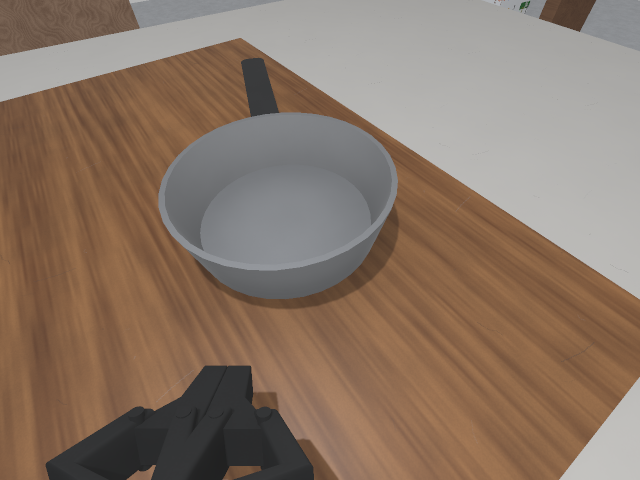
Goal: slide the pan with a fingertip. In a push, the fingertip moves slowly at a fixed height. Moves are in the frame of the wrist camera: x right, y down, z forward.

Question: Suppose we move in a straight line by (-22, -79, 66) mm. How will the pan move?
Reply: It slides, and turns clockwise by about 15° (seen from above).

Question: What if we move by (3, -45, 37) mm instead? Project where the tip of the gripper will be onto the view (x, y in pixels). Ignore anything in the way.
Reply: (255, 262)
